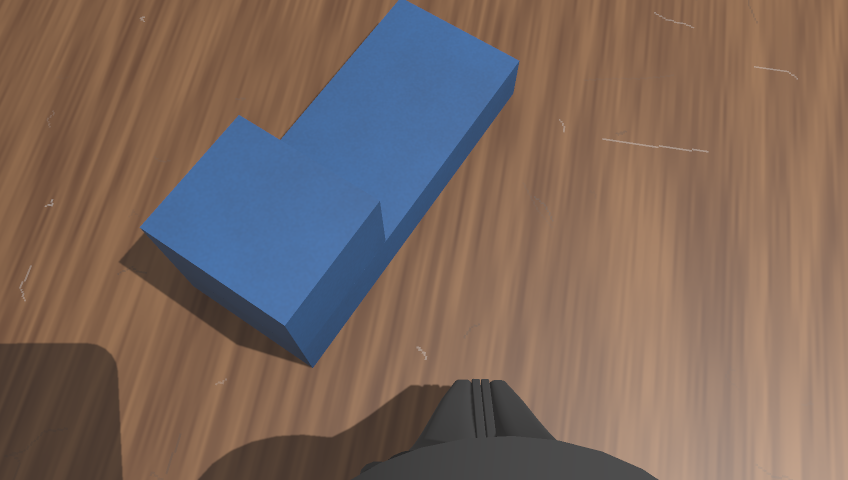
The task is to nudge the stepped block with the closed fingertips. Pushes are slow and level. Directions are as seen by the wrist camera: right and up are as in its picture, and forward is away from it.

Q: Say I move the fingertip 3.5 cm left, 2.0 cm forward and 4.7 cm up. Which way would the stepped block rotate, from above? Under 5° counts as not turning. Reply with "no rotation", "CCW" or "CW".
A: CW

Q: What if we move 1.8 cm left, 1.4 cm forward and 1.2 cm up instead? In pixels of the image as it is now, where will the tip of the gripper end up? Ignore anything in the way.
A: (397, 346)

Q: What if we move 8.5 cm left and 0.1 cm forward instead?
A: (74, 412)
